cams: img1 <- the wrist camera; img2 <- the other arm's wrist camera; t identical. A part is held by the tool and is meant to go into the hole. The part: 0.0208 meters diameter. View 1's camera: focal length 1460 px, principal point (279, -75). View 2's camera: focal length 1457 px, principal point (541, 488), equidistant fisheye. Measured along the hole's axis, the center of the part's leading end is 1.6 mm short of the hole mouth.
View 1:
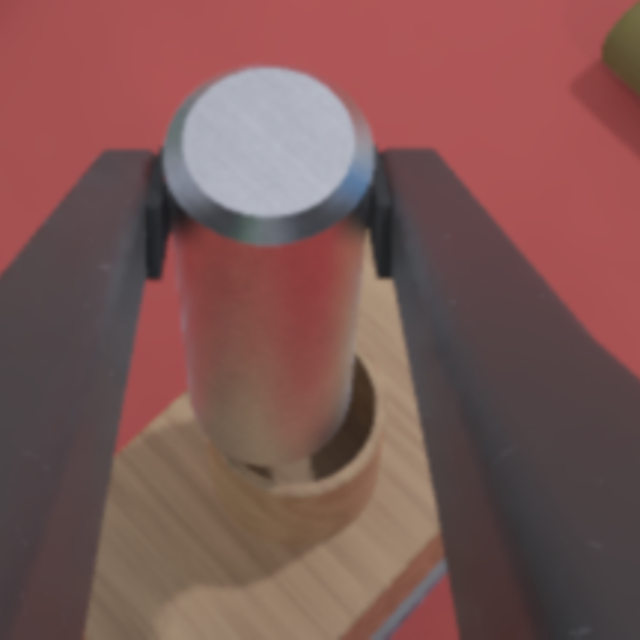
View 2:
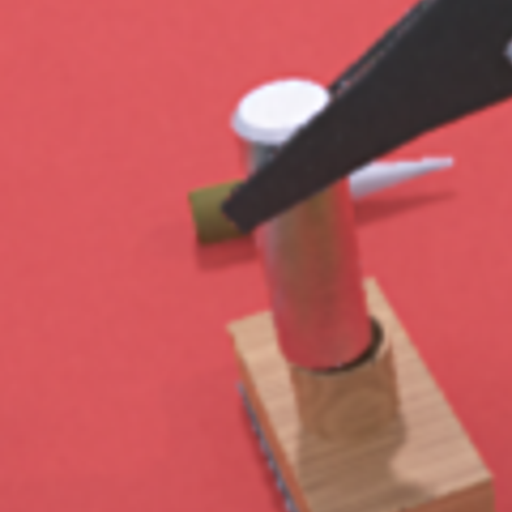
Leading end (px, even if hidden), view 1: (269, 391)
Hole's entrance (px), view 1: (296, 402)
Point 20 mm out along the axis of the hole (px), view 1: (297, 336)
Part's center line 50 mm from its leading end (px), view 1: (268, 197)
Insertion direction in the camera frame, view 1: [0.00, 0.64, 0.76]
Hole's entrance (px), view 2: (337, 340)
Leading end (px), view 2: (325, 344)
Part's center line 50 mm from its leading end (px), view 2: (291, 152)
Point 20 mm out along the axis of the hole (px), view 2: (324, 268)
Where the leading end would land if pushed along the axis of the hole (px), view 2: (326, 349)
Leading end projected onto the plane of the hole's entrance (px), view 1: (269, 396)

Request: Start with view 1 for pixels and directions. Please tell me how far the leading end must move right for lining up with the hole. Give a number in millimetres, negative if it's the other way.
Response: 3.4

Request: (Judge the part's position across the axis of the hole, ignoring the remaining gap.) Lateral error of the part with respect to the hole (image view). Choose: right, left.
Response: Left
